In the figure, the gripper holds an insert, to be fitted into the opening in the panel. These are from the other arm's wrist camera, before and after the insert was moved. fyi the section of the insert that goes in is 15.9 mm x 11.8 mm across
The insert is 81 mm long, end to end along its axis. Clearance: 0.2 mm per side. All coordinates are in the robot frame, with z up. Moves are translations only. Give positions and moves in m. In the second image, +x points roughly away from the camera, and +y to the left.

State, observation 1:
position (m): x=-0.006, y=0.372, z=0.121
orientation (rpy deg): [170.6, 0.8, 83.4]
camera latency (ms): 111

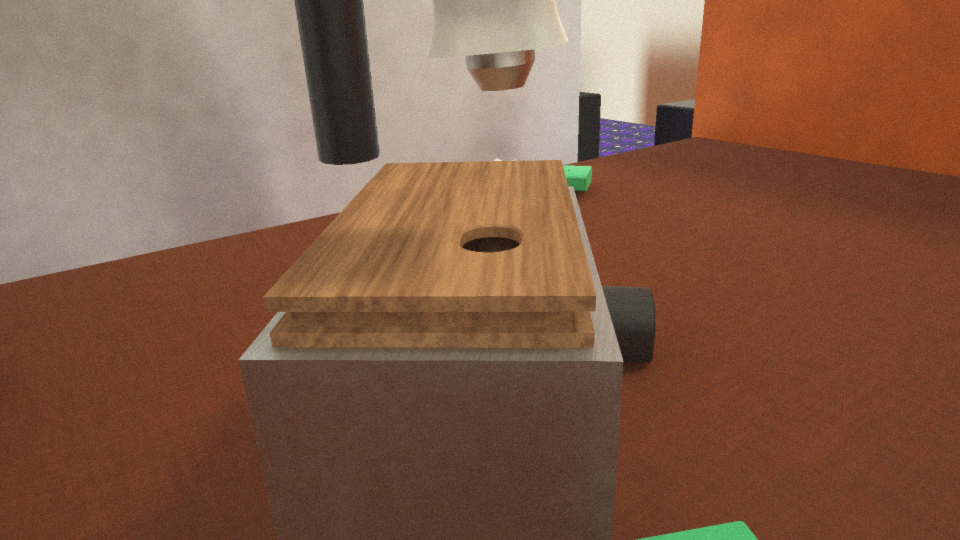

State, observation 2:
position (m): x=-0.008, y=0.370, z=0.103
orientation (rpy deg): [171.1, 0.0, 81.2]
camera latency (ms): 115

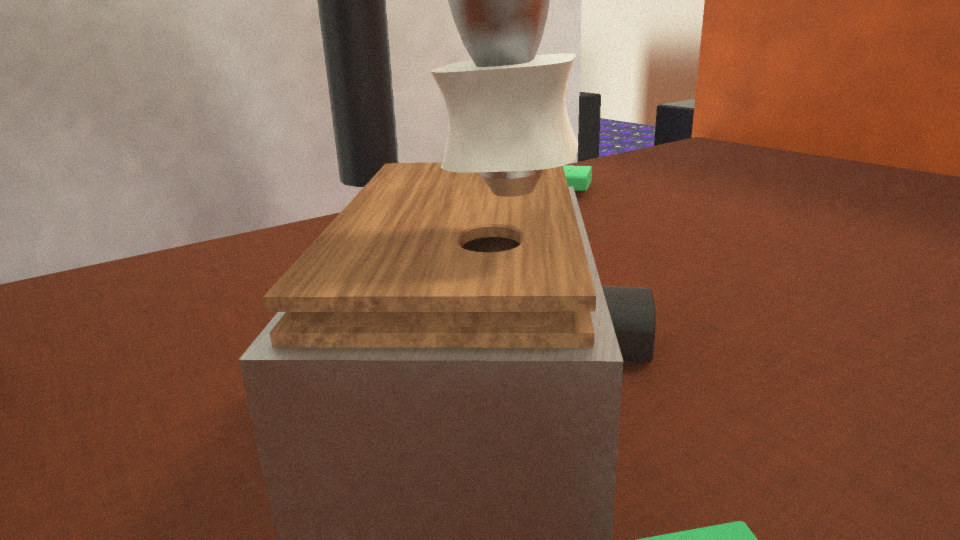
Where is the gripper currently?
x=-0.008, y=0.370, z=0.103

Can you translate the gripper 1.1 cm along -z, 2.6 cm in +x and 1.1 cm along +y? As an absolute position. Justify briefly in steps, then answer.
Now at x=-0.008, y=0.370, z=0.103
Move by x=0.026, y=0.011, z=-0.011
x: -0.008 + 0.026 = 0.018
y: 0.370 + 0.011 = 0.381
z: 0.103 - 0.011 = 0.092
Final answer: x=0.018, y=0.381, z=0.092

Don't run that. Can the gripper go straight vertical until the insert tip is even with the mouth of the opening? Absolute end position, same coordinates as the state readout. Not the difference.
x=-0.008, y=0.370, z=0.091
